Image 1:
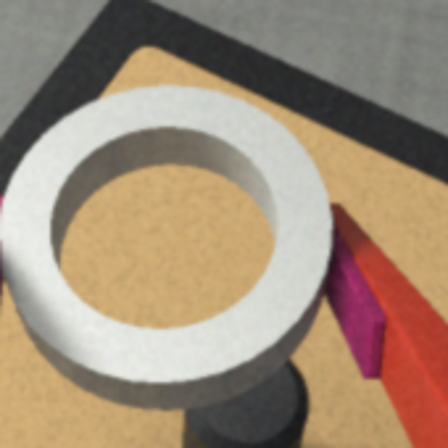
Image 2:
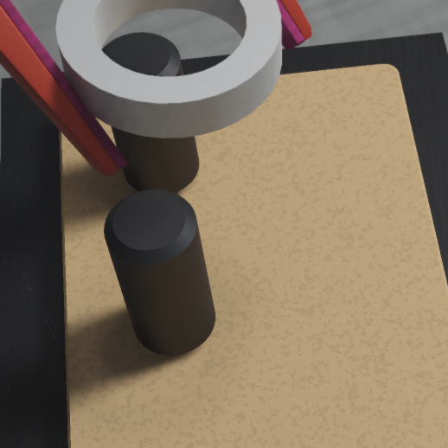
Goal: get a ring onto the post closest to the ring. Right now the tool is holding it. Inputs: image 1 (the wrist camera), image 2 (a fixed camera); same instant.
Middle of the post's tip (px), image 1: (247, 393)
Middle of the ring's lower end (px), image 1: (167, 258)
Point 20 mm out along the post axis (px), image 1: (255, 336)
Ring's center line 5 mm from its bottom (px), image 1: (165, 238)
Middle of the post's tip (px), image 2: (149, 220)
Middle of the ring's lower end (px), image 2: (174, 58)
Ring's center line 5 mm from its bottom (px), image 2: (172, 37)
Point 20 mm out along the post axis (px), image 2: (133, 157)
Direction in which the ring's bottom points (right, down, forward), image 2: [-0.10, 0.59, 0.80]
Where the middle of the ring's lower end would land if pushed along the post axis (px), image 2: (200, 194)
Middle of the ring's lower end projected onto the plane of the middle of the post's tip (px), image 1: (168, 385)

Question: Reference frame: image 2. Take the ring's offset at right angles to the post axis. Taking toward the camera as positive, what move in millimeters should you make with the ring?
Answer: 4 mm

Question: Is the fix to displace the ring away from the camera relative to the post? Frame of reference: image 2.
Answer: No

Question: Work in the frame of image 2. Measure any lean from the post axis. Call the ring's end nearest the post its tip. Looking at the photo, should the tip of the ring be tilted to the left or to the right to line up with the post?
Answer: To the right.

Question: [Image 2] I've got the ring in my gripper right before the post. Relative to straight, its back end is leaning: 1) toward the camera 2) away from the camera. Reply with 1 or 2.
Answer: 2

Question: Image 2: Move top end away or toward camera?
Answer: toward
